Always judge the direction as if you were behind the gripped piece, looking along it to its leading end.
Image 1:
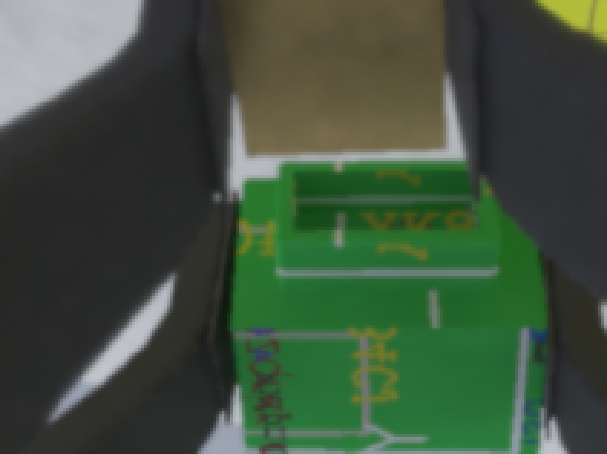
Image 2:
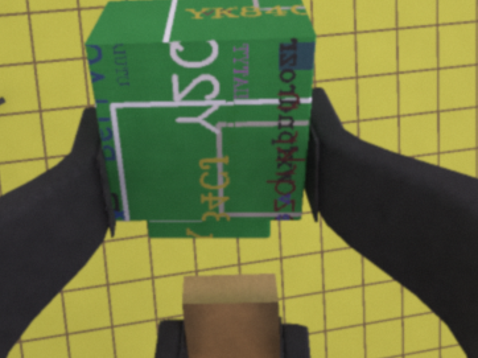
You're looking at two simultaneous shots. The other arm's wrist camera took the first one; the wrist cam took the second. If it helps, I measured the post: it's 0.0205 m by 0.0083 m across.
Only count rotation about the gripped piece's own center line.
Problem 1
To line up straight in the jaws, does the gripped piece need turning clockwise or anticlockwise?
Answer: anticlockwise
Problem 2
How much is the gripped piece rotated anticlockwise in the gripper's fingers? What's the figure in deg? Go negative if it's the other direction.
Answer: -4
